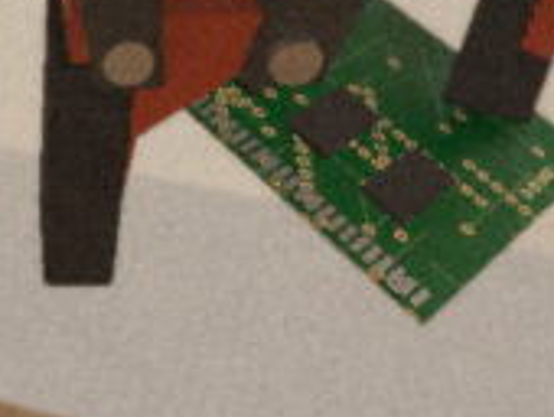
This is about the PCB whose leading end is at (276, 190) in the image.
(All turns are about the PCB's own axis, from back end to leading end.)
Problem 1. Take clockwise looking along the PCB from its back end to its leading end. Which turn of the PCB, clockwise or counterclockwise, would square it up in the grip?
clockwise
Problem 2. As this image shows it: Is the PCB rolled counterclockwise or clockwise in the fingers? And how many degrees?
clockwise, 28°
